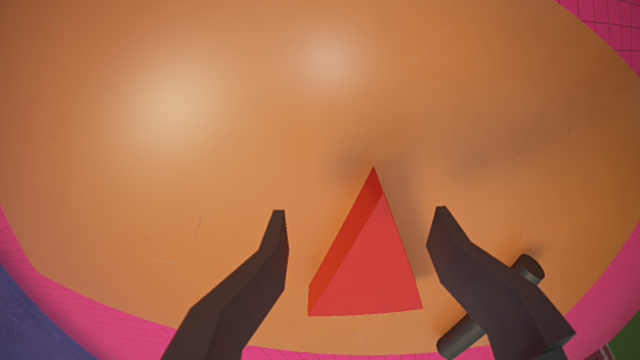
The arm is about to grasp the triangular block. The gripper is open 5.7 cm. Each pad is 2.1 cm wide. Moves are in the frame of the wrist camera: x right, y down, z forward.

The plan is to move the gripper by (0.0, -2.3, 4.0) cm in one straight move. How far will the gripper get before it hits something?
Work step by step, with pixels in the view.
Path of the gripper's tip: (361, 230) to (350, 172)
Height above the table: 3.6 cm to -1.1 cm
After 3.6 cm, a finger hits the table at (411, 163).
Answer: About 3.6 cm
